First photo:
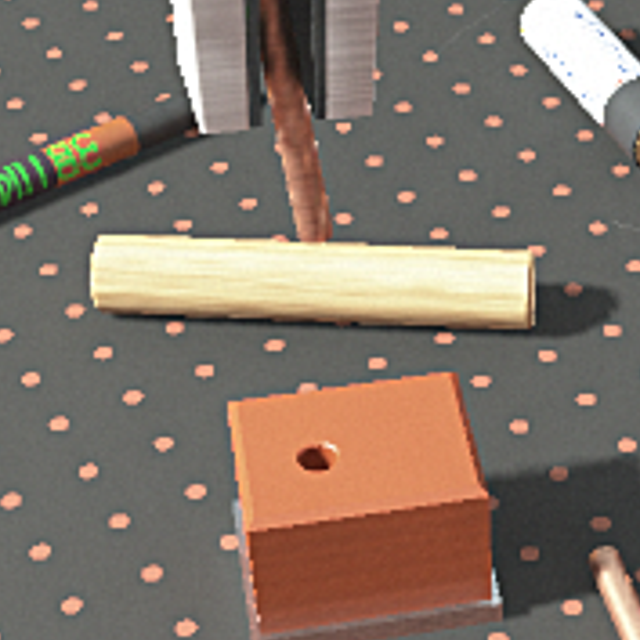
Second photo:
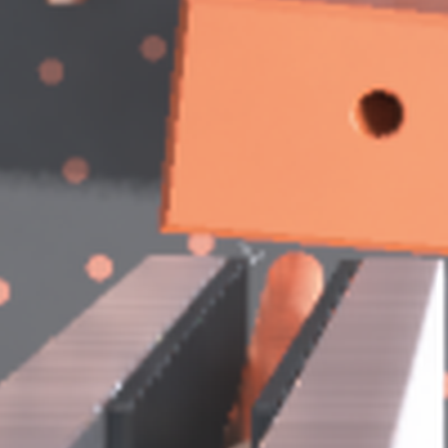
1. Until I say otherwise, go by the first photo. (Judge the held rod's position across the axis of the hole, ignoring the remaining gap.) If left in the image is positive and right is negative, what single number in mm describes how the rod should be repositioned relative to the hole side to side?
+3 mm
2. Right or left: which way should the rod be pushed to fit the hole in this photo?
It should be pushed to the left.
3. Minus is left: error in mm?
3 mm
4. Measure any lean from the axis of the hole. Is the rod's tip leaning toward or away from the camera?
It's leaning away from the camera.
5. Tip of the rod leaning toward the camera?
No
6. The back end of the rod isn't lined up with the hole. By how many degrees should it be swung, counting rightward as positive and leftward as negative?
+5°
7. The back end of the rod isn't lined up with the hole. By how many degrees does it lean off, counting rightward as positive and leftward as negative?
-5°
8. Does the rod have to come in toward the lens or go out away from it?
in
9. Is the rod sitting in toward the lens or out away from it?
out
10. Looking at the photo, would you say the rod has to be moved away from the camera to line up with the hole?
No
